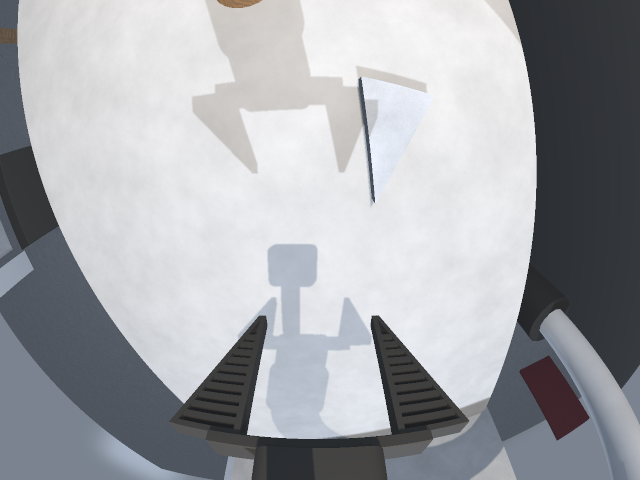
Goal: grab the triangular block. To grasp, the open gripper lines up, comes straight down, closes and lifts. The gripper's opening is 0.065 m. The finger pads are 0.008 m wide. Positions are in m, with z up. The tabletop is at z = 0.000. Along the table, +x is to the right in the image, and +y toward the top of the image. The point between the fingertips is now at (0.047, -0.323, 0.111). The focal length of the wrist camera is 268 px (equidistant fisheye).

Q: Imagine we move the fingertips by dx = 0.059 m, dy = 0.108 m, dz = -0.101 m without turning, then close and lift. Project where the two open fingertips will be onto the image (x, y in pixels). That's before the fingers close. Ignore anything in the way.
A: (351, 129) and (425, 134)

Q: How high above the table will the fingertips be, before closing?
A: 0.010 m

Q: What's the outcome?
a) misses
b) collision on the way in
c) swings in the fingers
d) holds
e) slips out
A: d
